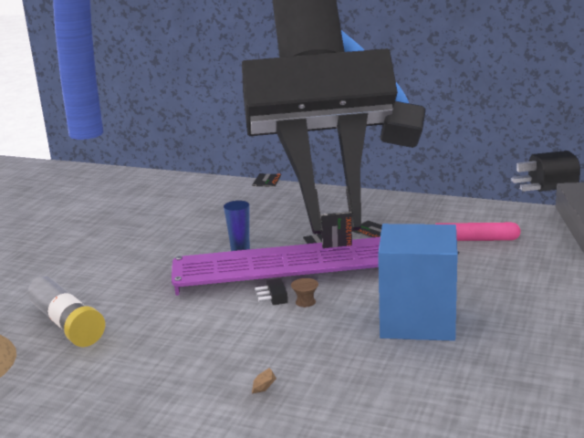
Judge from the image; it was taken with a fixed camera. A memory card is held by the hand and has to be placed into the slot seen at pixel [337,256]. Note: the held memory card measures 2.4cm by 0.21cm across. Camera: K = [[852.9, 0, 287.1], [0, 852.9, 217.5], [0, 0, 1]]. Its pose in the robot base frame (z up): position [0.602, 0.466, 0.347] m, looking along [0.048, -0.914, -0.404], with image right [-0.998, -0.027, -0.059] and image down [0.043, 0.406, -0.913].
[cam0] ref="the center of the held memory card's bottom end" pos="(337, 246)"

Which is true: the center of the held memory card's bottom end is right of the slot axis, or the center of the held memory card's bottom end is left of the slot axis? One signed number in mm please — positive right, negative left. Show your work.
Bottom at (337, 246), slot at (337, 256)
Gap along the axis ≈ 7.0 mm
Pushed straight in, it lands at (337, 254)
Its miss has a component of 0.0 px left
Scale that way ≈ 1.24 px/mm
Offset = 0.0 / 1.24 = 0.0 mm
=> 0.0
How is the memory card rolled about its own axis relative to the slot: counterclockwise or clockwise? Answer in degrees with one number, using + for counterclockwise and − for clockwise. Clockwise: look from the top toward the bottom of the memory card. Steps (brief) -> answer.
Across its bottom, its midline runs from (322, 248) to (351, 244)
Matched to the slot, that would run from (322, 248) to (351, 244)
So it's rolled about 0°
=> 0
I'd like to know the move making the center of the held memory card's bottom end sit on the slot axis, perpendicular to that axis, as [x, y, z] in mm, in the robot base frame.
[0.0, 4.0, 0.0]
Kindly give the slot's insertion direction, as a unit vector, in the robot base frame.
[0.00, 0.00, -1.00]
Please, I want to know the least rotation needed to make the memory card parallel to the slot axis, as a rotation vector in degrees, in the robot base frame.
[10, 1, 0]
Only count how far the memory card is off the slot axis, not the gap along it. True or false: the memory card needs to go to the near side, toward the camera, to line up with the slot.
True
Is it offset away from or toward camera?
Away
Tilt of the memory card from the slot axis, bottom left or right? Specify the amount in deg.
Left, 1 deg
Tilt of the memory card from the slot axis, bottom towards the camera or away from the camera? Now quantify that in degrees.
Away, 10 deg
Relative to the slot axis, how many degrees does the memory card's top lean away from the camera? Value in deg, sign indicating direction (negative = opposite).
-10
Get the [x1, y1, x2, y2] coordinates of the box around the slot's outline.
[322, 254, 352, 258]
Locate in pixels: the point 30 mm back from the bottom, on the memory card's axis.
(336, 215)
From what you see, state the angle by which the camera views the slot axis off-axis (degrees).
63 deg
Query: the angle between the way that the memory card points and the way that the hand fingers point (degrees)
56 deg
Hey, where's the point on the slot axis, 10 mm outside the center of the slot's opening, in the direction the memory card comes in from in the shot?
(337, 245)
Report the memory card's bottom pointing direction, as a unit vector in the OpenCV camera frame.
[0.05, 0.83, 0.56]
